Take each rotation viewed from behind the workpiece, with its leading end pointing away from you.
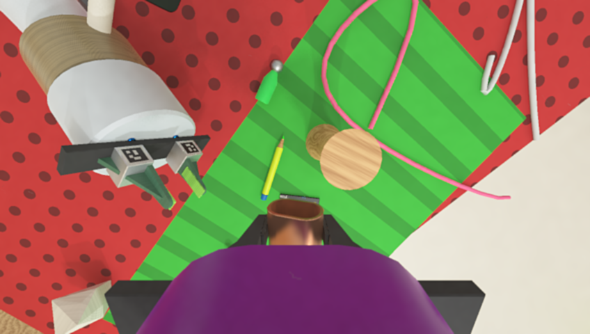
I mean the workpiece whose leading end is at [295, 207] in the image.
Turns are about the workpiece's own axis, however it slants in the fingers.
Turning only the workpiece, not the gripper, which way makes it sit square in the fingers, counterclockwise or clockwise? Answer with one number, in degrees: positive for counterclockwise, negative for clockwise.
-19
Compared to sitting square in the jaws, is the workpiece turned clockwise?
no
